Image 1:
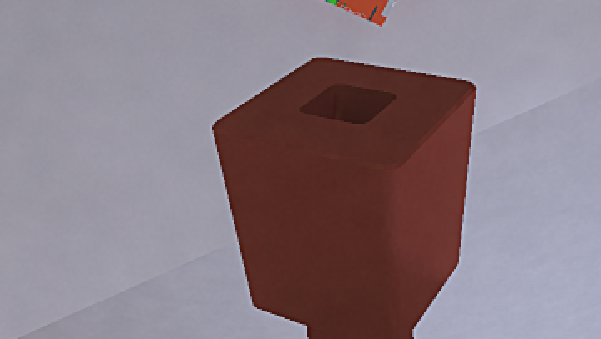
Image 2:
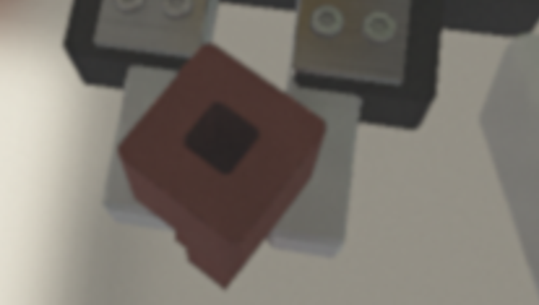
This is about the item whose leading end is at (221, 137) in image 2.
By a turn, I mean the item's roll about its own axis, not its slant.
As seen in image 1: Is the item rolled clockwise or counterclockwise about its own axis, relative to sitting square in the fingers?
clockwise

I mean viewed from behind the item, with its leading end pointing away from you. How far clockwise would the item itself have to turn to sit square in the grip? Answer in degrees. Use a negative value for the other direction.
28
